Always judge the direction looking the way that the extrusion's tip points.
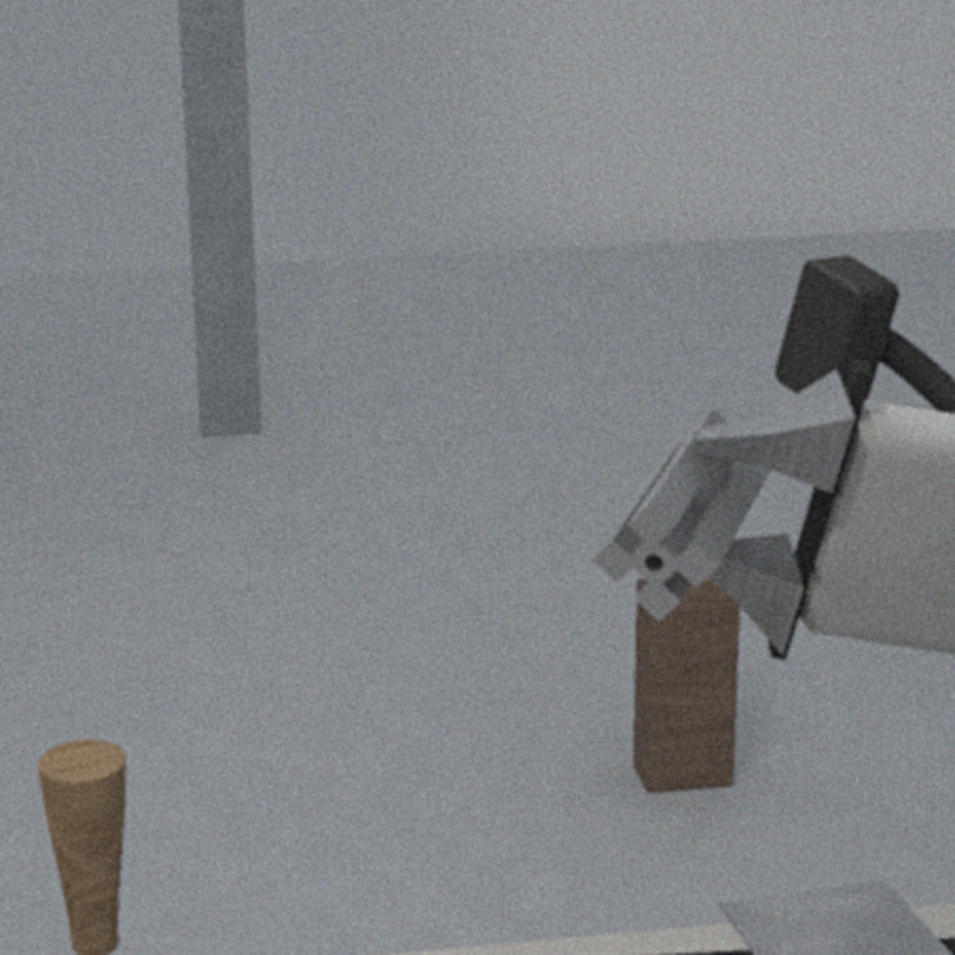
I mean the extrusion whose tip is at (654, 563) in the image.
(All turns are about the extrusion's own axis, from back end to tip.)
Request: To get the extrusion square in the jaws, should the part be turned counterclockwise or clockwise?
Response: clockwise
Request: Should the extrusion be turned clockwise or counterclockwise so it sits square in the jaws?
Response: clockwise
